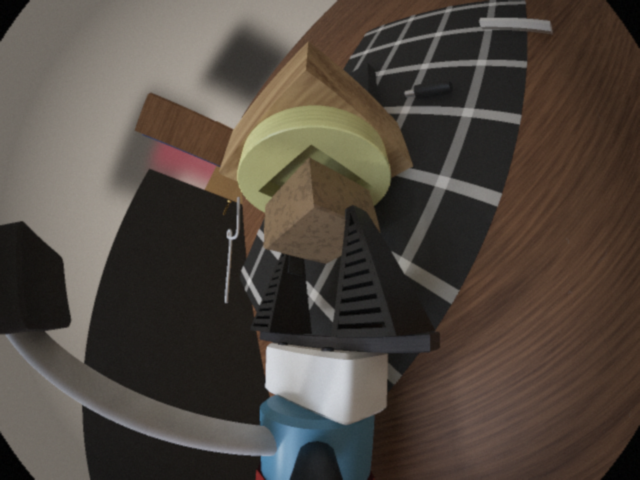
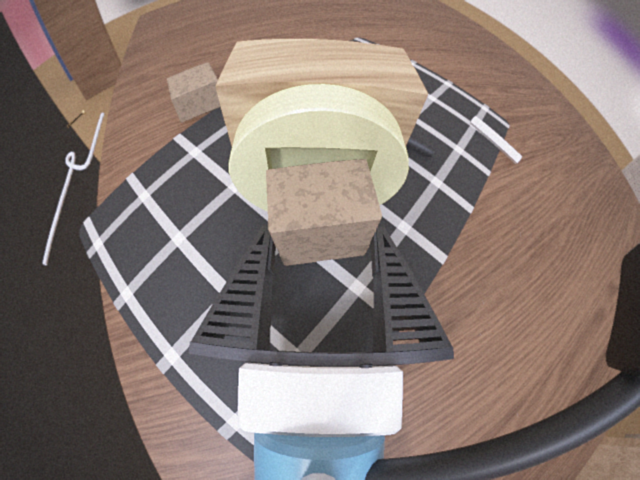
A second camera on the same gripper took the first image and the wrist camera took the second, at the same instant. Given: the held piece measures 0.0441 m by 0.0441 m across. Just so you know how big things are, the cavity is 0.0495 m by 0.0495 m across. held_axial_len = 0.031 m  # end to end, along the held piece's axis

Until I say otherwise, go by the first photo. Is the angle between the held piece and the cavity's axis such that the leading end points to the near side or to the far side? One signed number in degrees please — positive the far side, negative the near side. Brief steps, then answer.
If it were straight, the held piece would be seen about 55° from end-on
It's seen about 50° from end-on
Its tail end leans 55 - 50 = 5° to the near side, so its leading end points to the far side
Final answer: +5
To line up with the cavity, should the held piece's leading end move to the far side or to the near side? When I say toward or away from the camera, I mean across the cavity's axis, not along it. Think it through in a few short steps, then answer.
The first photo: leading end at (316, 195), cavity at (315, 188)
The second photo: leading end at (317, 189), cavity at (318, 180)
Let g be the gap along the axis, d the offset away from the first photo's camera, and s the offset to the right in the first photo
s ≈ 0.8 mm
In the first photo it looks 4.5 mm out along the axis: 0.8 g + 0.6 d = 4.5
In the second photo it looks -1.0 mm across the axis (right is positive): -0.79 d + 0.62 s = -1.0
Solving: g = 4.2 mm, d = 1.9 mm
Final answer: near side
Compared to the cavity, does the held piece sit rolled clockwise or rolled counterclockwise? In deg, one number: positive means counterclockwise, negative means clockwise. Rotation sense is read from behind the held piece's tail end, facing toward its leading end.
+4
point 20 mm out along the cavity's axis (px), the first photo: (315, 217)
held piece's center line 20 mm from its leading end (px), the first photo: (319, 224)
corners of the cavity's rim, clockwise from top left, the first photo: (257, 191), (311, 144), (373, 187), (317, 217)
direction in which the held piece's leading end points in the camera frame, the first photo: [-0.09, -0.86, 0.50]
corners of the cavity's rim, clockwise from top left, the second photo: (264, 147), (378, 150), (357, 206), (274, 205)
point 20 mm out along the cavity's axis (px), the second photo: (319, 215)
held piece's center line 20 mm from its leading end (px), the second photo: (322, 225)
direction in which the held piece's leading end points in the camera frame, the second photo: [-0.14, -0.91, 0.38]
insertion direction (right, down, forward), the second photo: [-0.02, -0.92, 0.39]
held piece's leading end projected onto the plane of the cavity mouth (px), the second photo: (316, 183)
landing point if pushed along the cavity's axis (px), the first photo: (316, 190)
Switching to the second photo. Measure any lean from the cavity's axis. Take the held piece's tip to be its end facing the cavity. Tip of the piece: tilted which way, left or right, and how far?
7° to the left
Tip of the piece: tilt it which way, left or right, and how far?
7° to the right
